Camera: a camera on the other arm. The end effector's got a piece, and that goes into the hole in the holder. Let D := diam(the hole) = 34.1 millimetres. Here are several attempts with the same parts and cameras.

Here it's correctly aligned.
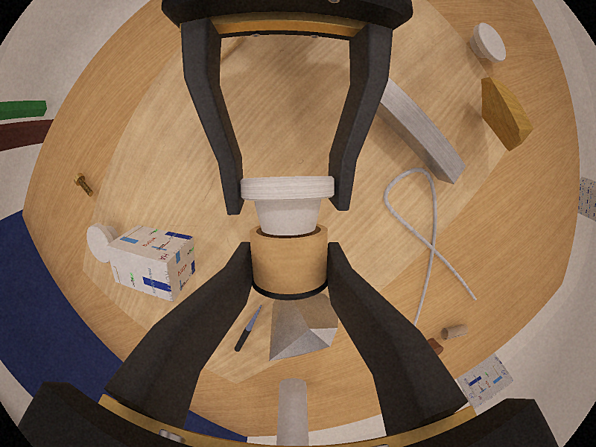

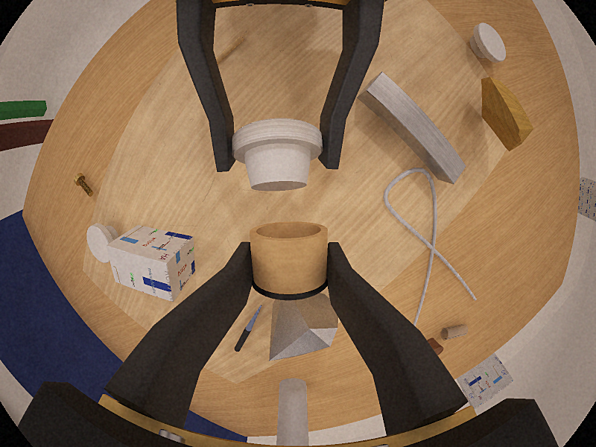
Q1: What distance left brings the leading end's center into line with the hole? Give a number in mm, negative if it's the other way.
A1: -4
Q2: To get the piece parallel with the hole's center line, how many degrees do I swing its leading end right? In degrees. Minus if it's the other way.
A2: -1
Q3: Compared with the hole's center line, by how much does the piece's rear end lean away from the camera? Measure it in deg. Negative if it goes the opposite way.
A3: 12
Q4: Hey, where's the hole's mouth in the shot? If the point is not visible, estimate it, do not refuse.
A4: [288, 229]

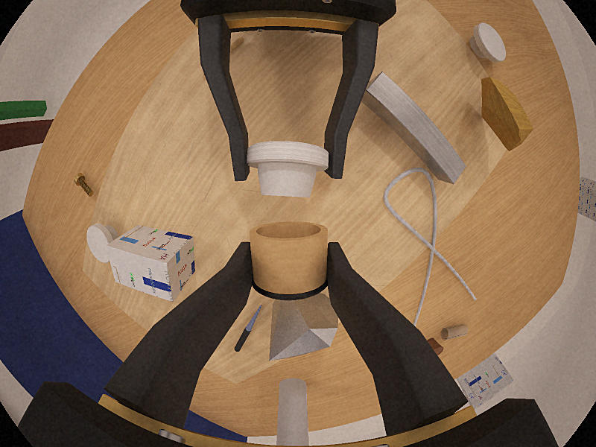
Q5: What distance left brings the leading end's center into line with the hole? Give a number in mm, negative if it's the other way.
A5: -1
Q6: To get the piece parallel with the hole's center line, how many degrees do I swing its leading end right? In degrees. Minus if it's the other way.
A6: 5
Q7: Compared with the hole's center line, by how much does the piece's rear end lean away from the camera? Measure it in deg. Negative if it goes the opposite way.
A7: 4
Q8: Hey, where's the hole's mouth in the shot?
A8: [288, 229]

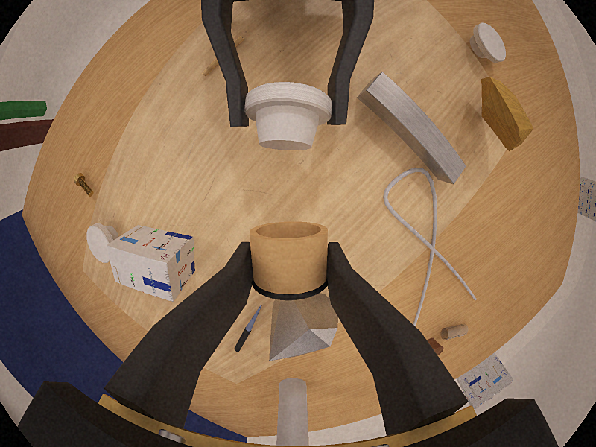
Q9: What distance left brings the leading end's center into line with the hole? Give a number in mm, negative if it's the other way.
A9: -1
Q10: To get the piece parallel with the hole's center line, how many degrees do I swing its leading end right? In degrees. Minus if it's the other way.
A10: 5
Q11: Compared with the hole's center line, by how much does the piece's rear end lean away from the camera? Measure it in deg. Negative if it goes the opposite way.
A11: 2
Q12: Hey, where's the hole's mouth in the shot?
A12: [288, 229]

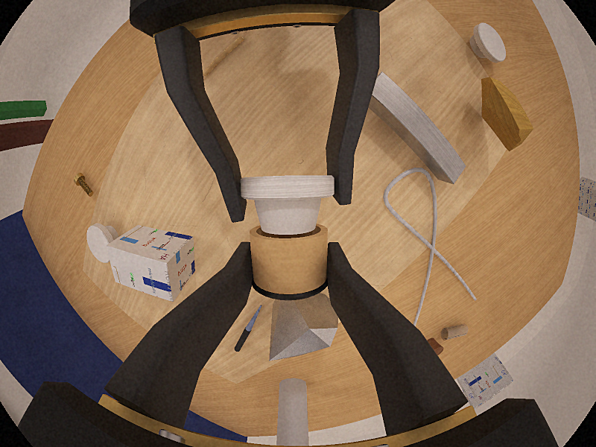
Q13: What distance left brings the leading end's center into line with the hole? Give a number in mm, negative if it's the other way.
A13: 0
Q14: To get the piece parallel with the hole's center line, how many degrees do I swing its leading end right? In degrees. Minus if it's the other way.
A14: 0
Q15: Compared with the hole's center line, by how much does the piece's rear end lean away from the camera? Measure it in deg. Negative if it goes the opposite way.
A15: 0
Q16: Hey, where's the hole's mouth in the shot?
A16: [288, 229]

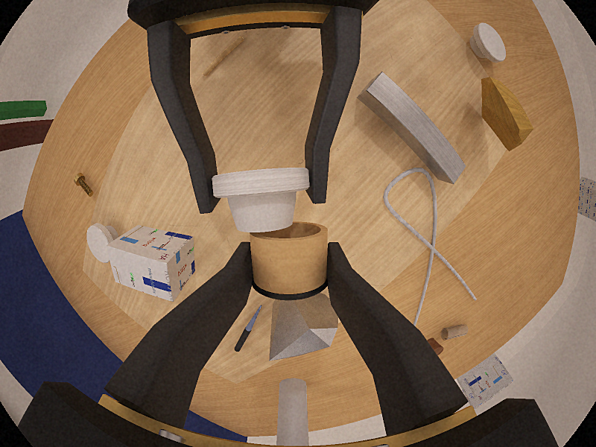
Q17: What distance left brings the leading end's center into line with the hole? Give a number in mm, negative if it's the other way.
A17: -12
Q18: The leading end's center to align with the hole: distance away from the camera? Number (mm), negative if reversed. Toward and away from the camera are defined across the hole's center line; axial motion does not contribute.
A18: 4
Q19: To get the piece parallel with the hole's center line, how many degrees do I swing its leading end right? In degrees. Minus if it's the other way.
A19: -2
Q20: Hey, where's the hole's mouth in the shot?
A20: [288, 229]

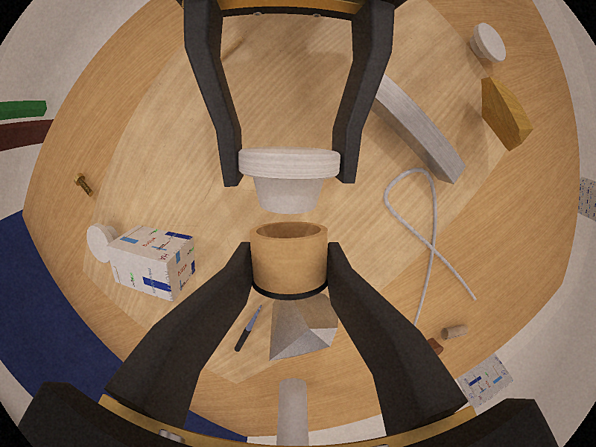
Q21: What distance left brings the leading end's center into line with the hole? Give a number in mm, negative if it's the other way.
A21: 0
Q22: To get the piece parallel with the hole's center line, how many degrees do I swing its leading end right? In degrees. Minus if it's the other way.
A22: 3
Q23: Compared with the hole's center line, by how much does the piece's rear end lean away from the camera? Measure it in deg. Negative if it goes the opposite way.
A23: -12
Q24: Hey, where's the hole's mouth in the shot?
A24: [288, 229]

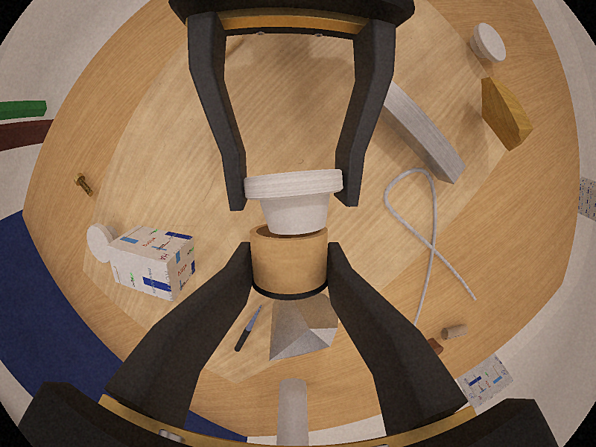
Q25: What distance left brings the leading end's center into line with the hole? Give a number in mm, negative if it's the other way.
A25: 5
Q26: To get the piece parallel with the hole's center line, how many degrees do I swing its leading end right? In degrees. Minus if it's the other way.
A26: -4
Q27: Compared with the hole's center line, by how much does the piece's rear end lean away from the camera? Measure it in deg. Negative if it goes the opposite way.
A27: 0
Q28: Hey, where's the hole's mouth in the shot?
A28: [288, 229]
